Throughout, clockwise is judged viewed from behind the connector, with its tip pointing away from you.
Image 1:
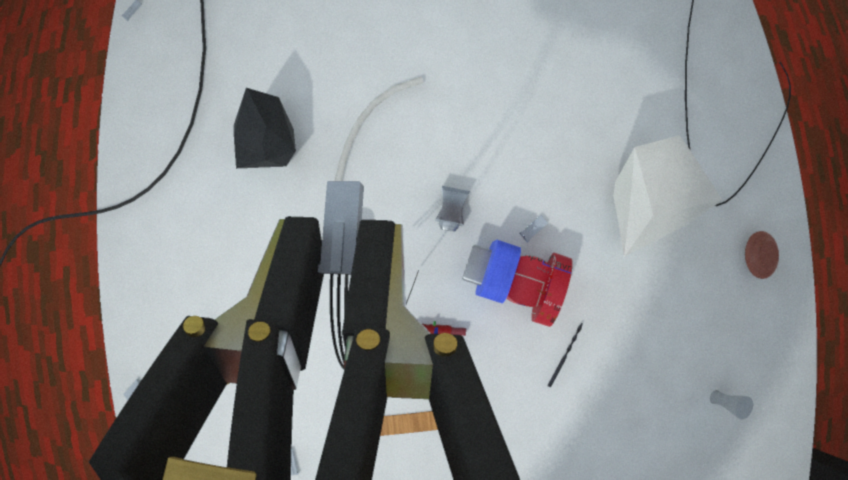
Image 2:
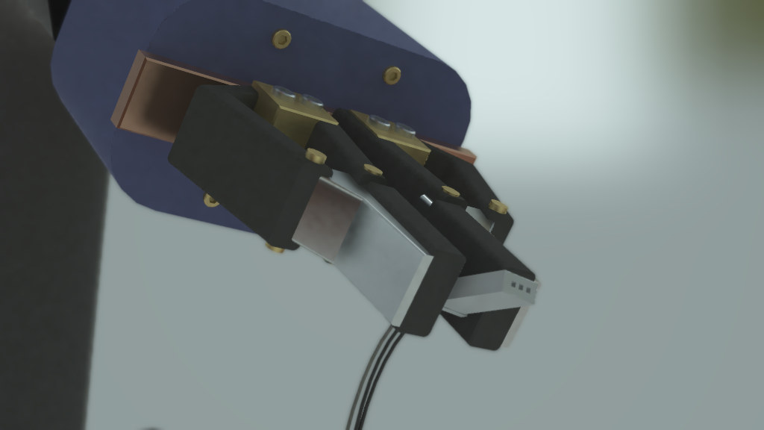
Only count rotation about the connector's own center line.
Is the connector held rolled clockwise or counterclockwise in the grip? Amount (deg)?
Counterclockwise, 7.2°
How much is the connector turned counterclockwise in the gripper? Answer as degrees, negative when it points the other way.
7.2
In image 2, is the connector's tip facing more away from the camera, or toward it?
Toward
